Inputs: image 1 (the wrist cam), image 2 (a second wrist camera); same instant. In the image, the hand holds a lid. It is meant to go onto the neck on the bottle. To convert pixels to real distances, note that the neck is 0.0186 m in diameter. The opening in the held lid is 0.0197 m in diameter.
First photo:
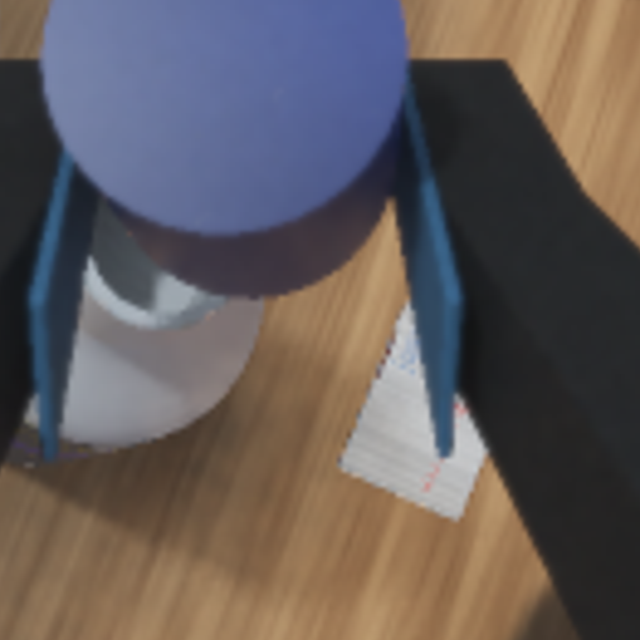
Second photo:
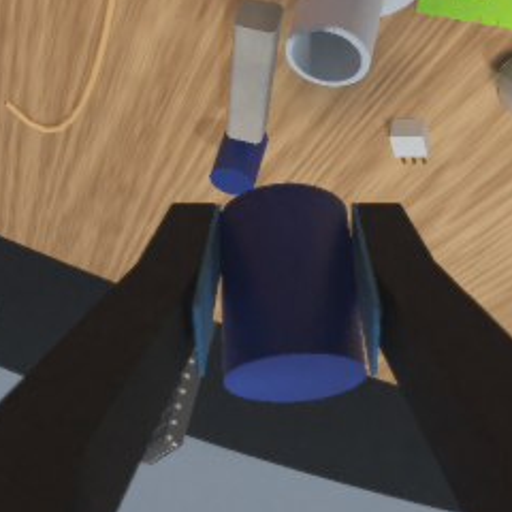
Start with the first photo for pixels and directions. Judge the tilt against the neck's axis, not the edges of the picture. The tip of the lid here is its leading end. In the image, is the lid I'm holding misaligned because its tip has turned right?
Yes
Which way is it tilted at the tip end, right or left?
right
